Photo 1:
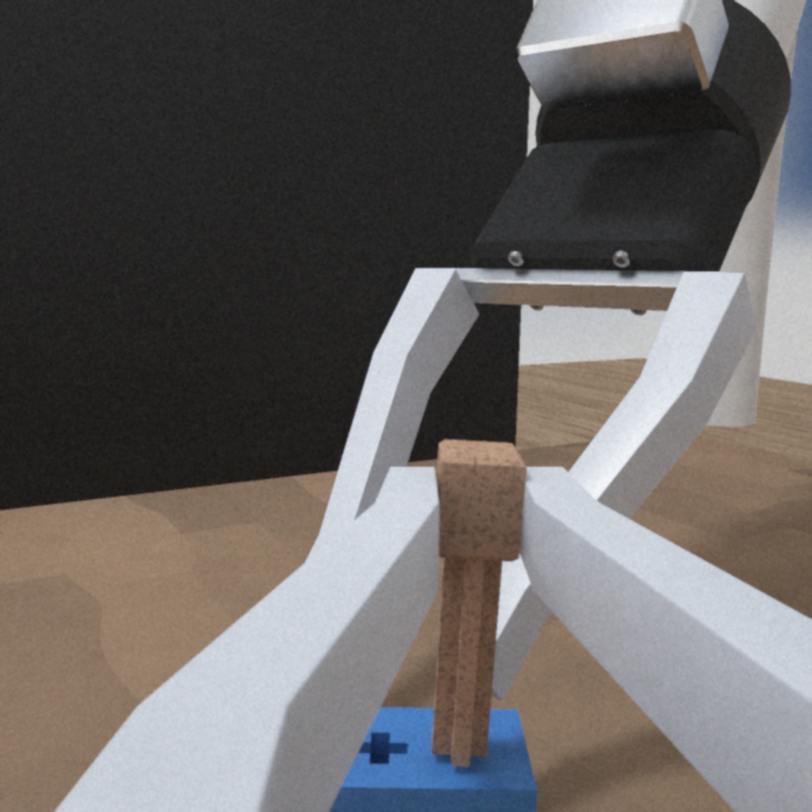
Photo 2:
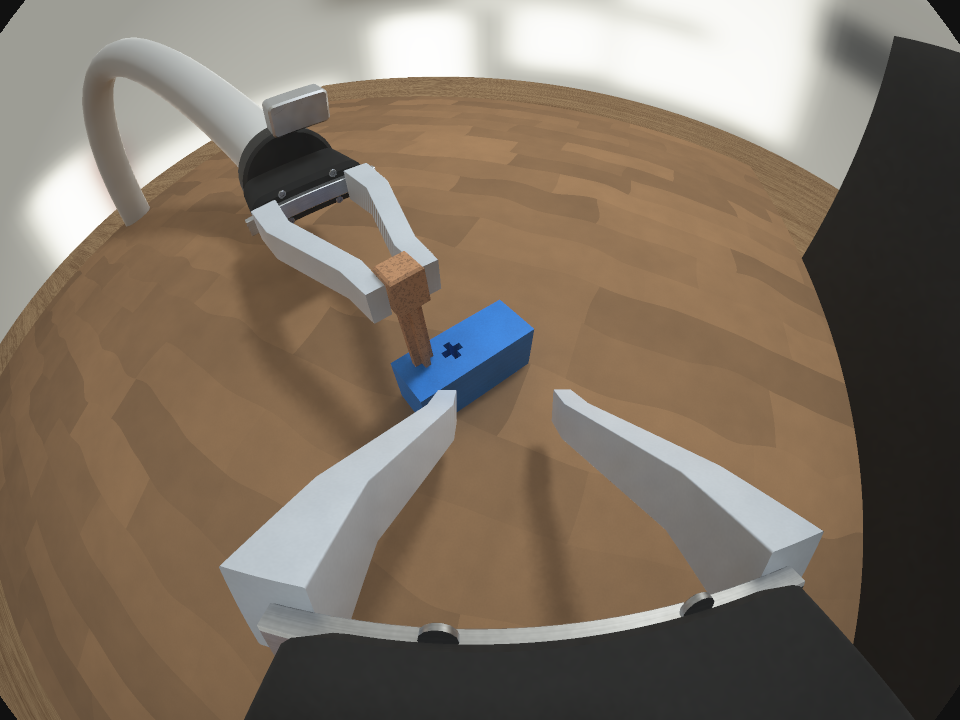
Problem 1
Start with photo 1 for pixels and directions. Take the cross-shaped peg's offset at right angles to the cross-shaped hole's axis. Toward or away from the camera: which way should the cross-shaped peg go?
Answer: Away from the camera
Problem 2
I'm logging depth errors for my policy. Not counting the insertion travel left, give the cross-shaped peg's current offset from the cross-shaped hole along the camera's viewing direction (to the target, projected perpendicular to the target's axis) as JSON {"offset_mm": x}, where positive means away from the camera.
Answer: {"offset_mm": -2.7}
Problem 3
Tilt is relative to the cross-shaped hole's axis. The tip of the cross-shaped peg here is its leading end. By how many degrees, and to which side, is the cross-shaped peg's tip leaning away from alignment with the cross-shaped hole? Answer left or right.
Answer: 2.3 degrees, left
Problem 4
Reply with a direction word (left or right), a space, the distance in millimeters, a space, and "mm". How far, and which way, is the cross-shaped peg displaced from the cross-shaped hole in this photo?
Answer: right 14.8 mm
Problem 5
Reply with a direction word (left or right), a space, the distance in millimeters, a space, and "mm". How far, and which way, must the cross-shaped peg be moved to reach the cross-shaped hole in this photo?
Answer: left 14.8 mm
